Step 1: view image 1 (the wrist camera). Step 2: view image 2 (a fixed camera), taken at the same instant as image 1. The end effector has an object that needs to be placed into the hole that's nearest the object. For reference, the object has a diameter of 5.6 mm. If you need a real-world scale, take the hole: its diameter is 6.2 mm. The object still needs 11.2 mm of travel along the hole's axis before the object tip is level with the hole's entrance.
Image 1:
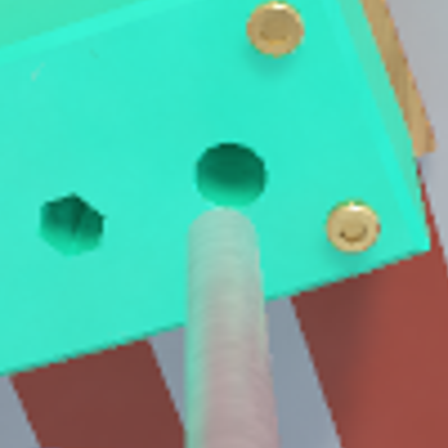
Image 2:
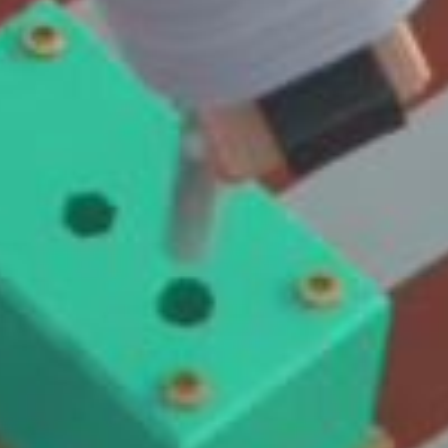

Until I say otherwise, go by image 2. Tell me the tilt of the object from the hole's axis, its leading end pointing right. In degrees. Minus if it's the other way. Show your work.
Leading end at (185, 241)
10 mm back along its center line: (194, 191)
If it were straight, that would be at (192, 185)
The difference has a component of 3.3 px right
At about 9.78 px/mm, that's 3.3 / 9.78 = 0.3 mm
Its rear end leans asin(0.3 / 10) = 2° that way, so its leading end points left
Final answer: -2

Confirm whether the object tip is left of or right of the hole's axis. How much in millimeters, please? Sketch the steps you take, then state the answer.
Leading end at (185, 241), hole at (184, 301)
Gap along the axis ≈ 11.2 mm
Pushed straight in, it lands at (178, 303)
Its miss has a component of 5.4 px left
Scale that way ≈ 9.45 px/mm
Offset = 5.4 / 9.45 = 0.6 mm
Final answer: Left, 0.6 mm
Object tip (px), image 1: (221, 240)
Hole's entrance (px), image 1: (230, 177)
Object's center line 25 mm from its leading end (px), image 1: (231, 415)
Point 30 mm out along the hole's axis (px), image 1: (205, 355)
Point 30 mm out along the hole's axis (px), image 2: (204, 131)
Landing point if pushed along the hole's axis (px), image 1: (229, 183)

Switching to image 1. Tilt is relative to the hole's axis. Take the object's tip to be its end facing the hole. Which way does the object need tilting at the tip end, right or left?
Right

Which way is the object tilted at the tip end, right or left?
Left
